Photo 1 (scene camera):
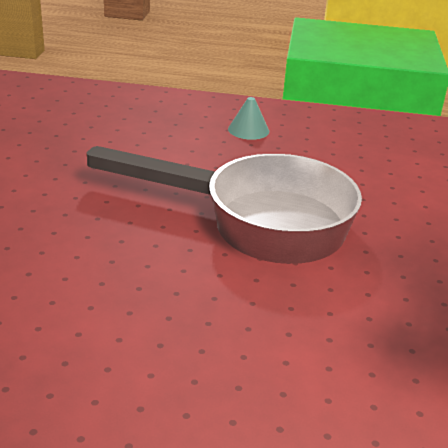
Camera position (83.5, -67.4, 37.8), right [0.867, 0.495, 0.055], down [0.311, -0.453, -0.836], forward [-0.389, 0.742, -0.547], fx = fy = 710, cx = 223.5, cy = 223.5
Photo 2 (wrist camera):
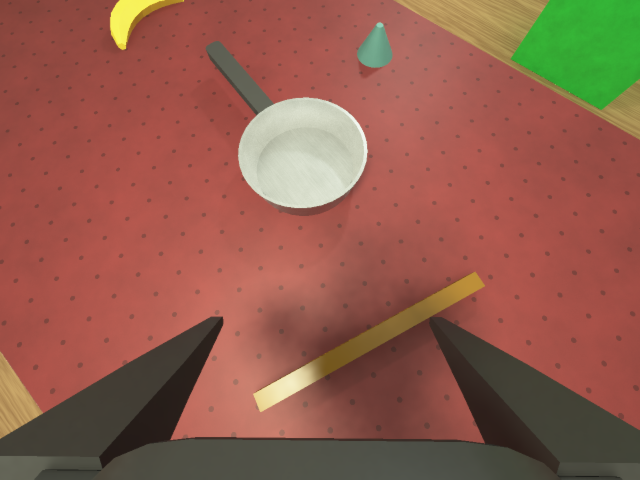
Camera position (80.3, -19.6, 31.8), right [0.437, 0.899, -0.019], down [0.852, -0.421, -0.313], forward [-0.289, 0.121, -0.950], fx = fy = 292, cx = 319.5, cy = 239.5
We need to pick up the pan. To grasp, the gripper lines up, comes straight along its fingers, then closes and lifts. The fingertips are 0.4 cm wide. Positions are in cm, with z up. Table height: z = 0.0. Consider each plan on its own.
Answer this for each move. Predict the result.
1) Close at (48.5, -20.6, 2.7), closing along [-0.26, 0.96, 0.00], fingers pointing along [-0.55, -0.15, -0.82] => A finger hits the pan on the way in.
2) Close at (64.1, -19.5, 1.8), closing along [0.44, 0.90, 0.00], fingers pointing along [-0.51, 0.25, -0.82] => A finger hits the pan on the way in.
